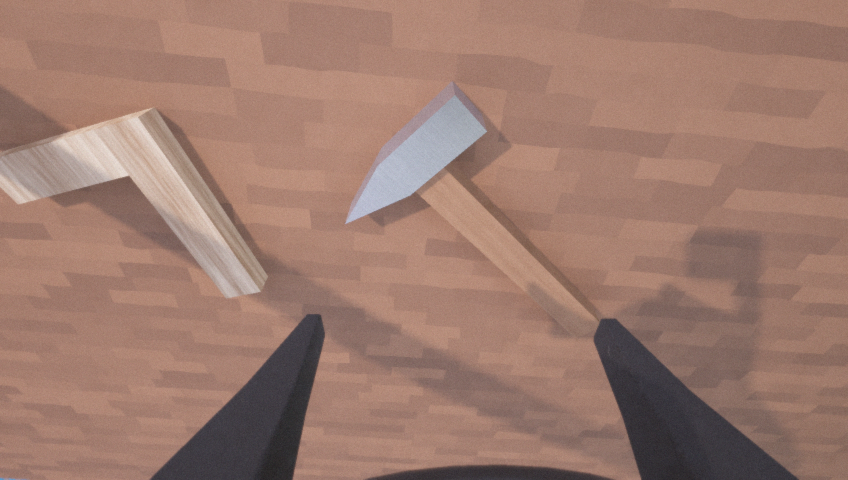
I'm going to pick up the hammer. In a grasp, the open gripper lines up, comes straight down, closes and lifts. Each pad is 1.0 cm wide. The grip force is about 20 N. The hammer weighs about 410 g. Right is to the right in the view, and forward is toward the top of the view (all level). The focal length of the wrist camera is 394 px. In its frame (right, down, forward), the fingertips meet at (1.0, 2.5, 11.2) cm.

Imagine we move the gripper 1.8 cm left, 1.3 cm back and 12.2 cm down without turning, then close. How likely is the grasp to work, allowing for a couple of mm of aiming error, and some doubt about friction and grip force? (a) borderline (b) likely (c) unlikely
a

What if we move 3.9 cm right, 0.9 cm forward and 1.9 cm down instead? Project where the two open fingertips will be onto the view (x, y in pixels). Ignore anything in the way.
(459, 257) and (711, 261)

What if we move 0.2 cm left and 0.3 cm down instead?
(316, 317) and (585, 321)
